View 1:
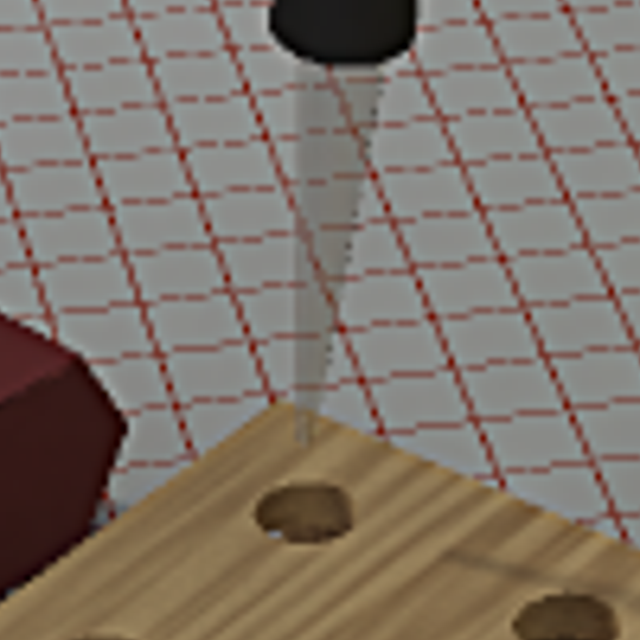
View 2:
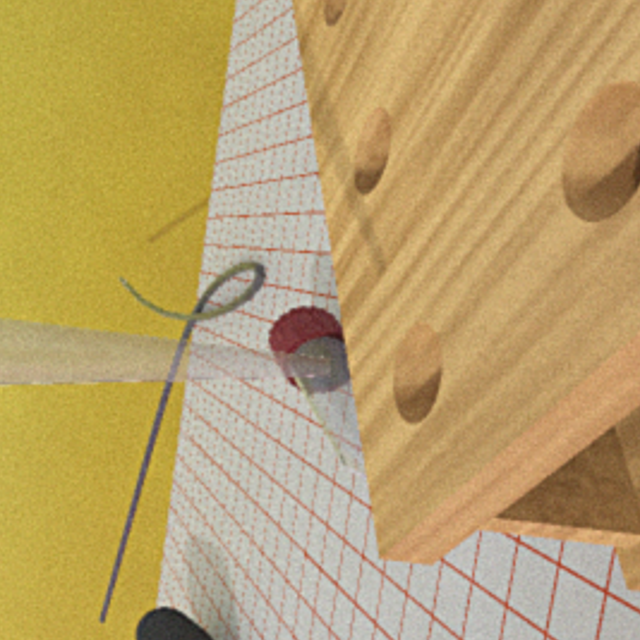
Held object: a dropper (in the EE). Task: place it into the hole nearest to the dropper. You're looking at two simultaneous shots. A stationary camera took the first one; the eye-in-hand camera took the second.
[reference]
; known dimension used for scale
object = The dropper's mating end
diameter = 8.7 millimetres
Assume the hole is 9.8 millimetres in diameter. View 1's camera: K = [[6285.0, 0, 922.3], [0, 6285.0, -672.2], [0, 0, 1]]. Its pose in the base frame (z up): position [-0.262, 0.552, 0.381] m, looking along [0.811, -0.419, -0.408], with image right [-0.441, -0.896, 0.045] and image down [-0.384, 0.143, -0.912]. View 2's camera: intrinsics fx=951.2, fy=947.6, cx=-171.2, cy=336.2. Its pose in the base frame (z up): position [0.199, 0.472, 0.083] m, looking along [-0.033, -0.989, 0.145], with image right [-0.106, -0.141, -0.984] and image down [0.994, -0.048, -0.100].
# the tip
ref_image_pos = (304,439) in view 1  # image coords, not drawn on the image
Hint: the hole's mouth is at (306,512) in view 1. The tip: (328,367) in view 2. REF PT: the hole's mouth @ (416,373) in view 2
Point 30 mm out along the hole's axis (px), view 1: (308,236)
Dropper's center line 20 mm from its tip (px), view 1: (322,245)
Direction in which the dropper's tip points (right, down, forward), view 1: [-0.11, 0.94, 0.32]
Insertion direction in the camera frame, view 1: [-0.04, 0.91, 0.41]
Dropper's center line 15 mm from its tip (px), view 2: (165,359)
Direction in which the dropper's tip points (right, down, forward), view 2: [0.97, 0.04, -0.24]
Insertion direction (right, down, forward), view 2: [0.98, 0.10, -0.15]
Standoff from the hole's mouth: 8.0 mm
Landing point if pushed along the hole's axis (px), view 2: (417,376)
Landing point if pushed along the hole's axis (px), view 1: (304,511)
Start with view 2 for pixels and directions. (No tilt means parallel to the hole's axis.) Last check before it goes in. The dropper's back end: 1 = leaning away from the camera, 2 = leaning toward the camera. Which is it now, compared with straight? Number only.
1
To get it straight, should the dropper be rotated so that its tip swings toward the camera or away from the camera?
Away from the camera
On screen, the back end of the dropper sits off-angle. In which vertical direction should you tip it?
Up
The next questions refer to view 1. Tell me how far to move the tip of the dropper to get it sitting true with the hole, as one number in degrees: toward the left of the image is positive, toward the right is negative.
-4°
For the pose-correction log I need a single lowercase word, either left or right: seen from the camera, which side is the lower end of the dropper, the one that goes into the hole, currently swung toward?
left
